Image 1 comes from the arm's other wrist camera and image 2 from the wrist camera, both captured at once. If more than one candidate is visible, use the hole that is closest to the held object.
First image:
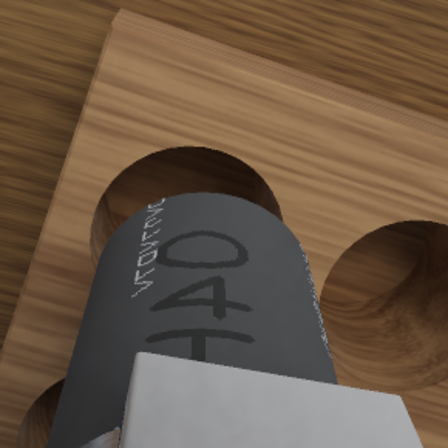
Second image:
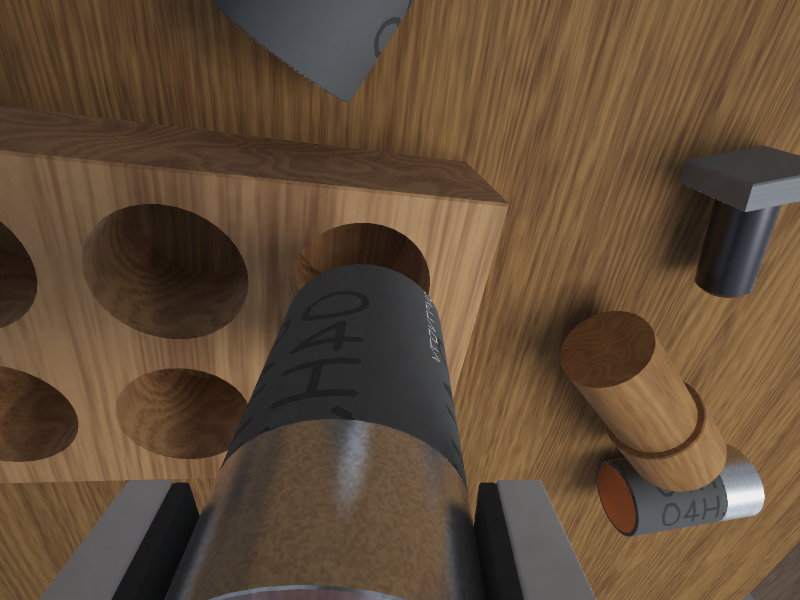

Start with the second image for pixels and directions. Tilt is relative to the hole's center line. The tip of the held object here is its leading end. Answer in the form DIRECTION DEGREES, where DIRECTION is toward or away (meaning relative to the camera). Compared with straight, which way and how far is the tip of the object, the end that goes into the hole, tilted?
away 3.9
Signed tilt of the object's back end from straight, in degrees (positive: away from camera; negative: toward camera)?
-3.9°
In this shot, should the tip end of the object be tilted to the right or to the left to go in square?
It should be tilted to the left.
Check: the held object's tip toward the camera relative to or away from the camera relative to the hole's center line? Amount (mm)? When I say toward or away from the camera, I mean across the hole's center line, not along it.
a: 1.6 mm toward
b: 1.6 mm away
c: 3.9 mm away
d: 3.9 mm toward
b
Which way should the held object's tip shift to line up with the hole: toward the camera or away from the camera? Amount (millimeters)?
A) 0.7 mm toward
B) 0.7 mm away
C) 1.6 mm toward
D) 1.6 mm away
C
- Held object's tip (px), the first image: [203, 288]
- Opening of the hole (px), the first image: [188, 240]
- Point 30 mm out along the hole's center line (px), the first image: [199, 330]
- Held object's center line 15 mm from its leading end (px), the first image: [202, 355]
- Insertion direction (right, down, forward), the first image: [-0.08, -0.19, 0.98]
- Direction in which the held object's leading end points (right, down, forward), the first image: [0.00, -0.31, 0.95]
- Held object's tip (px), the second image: [363, 334]
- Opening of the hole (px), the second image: [361, 288]
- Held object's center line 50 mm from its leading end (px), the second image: [335, 571]
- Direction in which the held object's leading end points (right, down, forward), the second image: [0.00, -0.48, 0.88]
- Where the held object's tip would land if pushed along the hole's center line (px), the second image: [358, 295]
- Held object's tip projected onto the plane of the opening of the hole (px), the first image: [196, 245]
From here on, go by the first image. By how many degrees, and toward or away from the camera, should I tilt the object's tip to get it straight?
6.8 degrees, away from the camera.
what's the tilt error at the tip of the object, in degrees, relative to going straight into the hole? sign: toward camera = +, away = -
+6.8°
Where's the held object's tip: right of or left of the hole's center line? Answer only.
Right
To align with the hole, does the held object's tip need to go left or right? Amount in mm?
Left, 1.4 mm
